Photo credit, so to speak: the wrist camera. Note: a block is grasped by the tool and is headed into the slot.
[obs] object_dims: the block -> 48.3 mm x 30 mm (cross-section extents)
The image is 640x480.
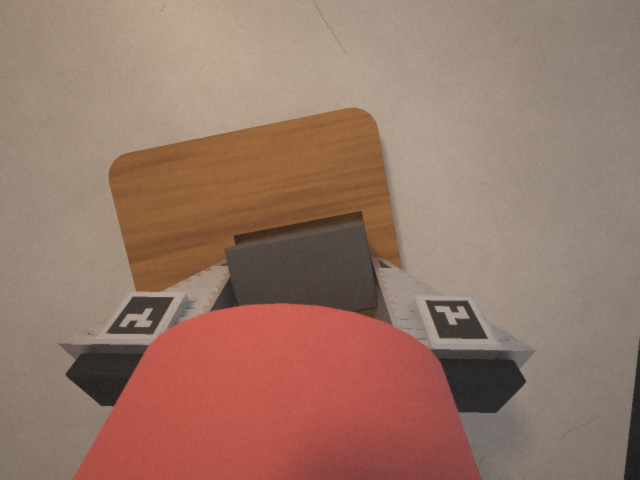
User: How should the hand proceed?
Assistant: It's lined up and straight, so push it straight in.

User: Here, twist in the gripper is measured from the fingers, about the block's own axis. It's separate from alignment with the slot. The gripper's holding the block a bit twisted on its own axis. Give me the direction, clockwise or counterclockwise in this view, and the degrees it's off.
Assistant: Counterclockwise, 11°

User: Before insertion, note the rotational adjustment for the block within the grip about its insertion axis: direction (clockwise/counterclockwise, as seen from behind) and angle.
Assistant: Clockwise, 11°

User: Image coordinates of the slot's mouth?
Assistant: (305, 265)

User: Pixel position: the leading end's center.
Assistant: (305, 267)

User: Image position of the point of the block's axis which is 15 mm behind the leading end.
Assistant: (303, 274)

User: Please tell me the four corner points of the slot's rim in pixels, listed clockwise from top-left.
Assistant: (233, 235), (362, 210), (377, 295), (251, 318)

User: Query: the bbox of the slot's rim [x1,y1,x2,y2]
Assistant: [233, 210, 377, 318]

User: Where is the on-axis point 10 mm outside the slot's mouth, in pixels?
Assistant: (304, 270)

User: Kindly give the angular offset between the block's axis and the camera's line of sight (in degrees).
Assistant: 11

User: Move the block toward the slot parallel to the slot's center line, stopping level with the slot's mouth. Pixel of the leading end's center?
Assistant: (305, 267)

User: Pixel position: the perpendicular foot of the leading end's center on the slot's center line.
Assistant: (305, 265)

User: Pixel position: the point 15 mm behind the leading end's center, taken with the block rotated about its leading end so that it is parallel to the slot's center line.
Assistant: (303, 274)
